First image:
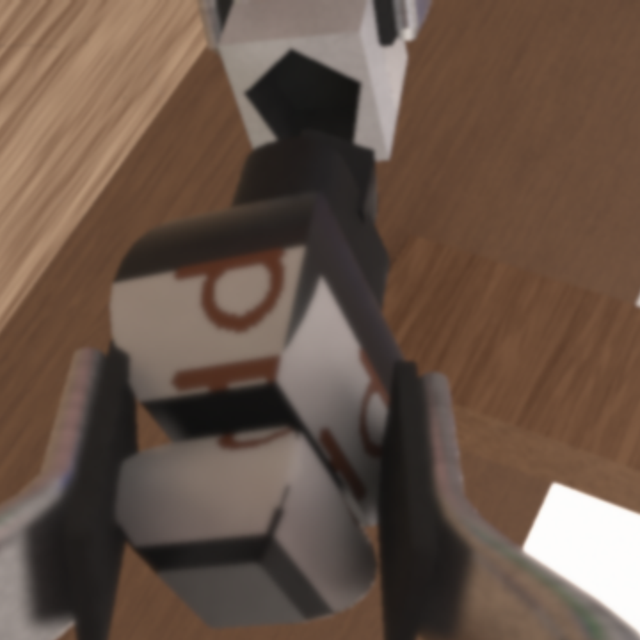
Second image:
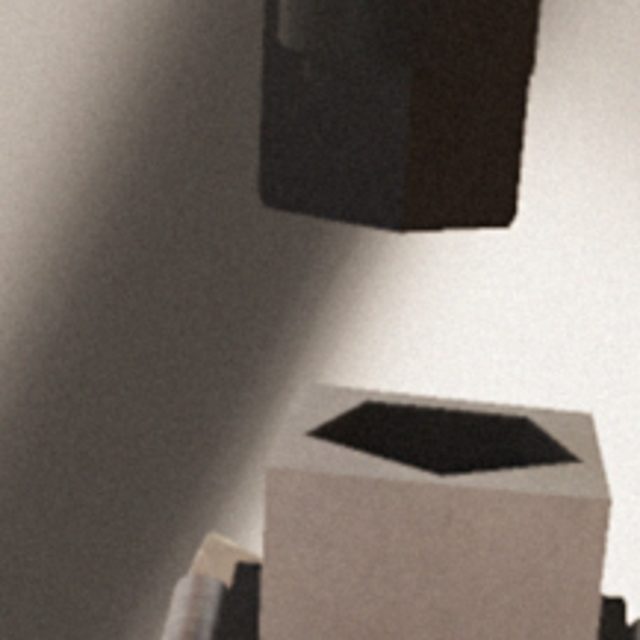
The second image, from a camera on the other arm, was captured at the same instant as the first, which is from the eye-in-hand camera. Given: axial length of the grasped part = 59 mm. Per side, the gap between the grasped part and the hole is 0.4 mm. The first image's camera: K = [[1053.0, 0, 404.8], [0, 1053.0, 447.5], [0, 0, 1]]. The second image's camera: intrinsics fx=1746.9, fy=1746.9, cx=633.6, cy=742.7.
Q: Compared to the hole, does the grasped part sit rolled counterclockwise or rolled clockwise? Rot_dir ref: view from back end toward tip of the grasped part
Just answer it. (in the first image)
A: counterclockwise

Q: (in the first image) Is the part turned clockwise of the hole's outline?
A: No.
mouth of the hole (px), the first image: (306, 105)
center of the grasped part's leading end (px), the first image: (329, 174)
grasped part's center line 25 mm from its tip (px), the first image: (295, 322)
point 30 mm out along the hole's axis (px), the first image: (264, 267)
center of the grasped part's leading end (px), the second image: (385, 212)
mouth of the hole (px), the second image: (445, 436)
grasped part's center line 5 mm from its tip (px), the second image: (390, 117)
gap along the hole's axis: 12 mm
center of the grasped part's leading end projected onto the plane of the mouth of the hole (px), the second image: (372, 419)
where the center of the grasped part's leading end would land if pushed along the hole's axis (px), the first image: (342, 116)
